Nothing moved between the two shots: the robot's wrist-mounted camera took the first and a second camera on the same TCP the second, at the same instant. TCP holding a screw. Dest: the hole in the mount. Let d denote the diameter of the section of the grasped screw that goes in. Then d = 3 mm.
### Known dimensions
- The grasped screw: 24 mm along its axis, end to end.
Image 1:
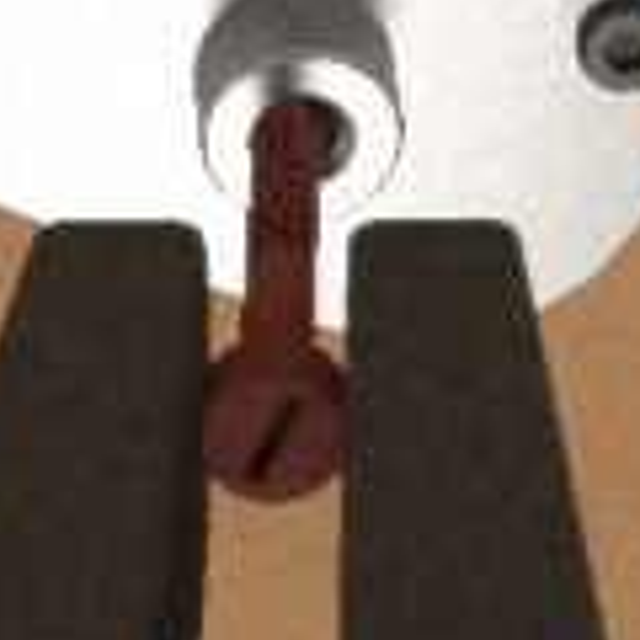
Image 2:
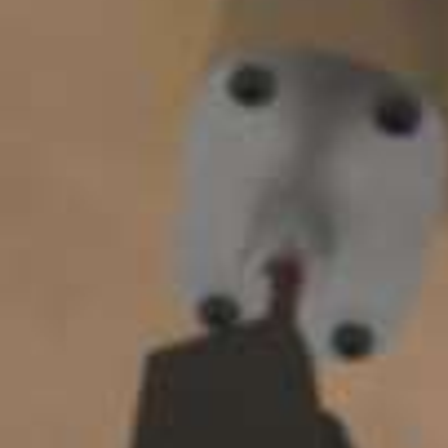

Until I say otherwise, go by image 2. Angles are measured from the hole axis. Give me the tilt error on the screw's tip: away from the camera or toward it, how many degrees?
Away from the camera, 8°
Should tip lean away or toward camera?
toward
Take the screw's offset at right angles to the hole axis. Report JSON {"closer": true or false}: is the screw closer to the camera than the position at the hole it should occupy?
{"closer": true}
